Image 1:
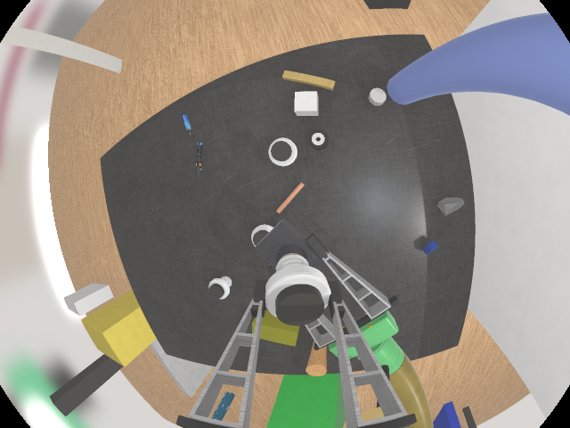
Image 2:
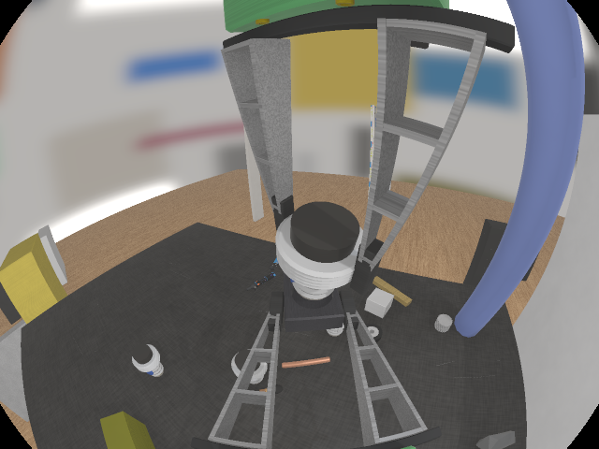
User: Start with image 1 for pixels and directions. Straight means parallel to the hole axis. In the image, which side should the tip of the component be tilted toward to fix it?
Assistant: Right
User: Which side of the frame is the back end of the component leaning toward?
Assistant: Right
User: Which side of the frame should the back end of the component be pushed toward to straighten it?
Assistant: Left
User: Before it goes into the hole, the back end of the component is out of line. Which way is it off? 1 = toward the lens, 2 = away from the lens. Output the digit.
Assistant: 2
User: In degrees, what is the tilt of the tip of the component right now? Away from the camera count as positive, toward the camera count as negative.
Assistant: -6°
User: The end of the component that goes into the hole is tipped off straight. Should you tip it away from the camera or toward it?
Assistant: away
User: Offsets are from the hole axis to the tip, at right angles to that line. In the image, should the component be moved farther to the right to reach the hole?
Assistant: No
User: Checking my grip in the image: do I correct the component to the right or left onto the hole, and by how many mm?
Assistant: Left, 2 mm
